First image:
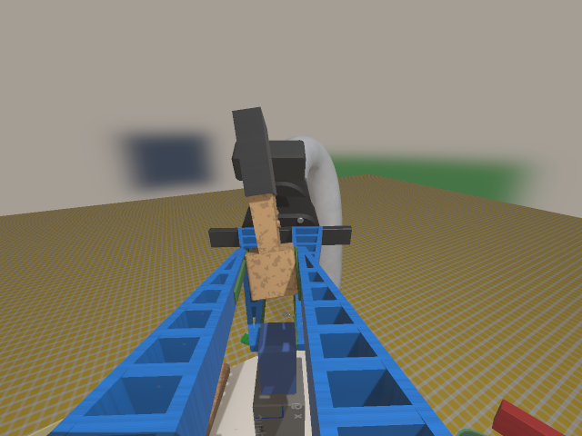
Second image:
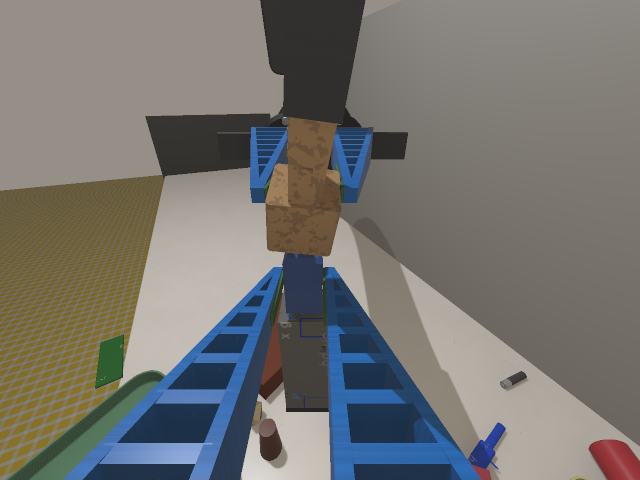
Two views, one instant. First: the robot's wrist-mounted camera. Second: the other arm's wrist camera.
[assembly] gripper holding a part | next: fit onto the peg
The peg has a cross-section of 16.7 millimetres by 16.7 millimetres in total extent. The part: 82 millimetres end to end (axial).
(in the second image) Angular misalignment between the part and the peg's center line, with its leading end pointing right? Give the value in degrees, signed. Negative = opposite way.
-6
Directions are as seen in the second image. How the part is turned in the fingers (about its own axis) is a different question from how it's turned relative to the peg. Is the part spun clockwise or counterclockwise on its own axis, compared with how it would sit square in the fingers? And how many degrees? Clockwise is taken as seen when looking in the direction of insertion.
clockwise, 1°
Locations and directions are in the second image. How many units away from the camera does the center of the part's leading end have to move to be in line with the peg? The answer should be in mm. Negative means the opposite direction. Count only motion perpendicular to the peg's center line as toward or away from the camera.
12.4
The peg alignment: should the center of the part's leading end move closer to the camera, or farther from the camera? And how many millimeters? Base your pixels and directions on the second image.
farther, 12.4 mm
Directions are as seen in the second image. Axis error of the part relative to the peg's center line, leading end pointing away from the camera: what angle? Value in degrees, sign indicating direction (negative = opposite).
19
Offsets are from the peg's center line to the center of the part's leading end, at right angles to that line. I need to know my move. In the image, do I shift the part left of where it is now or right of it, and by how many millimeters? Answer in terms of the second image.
Right of it, 0.7 mm
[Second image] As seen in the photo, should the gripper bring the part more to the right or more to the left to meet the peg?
It should bring it more to the right.
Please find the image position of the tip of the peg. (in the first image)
(277, 333)
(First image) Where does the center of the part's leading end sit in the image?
(276, 289)
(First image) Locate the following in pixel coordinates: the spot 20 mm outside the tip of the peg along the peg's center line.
(276, 298)
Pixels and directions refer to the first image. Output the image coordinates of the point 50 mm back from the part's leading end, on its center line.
(261, 187)
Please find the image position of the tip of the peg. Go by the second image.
(303, 249)
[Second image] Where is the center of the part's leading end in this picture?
(300, 231)
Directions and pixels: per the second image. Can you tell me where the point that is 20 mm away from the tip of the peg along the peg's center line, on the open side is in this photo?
(302, 206)
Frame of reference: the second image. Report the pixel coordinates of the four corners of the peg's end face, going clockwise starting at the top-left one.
(290, 242), (318, 242), (318, 257), (286, 257)
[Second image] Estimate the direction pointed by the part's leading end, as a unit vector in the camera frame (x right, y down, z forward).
[-0.13, 0.68, 0.73]
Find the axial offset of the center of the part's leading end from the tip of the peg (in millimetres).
15.0 mm
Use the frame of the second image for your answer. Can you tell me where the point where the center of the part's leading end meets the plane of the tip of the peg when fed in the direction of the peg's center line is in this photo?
(302, 265)
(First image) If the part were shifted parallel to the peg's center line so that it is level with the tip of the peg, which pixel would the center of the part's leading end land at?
(277, 313)
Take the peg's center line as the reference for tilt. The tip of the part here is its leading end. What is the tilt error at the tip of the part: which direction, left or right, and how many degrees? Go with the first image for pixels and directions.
Right, 6°
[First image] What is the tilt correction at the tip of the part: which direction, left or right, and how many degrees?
Left, 6°
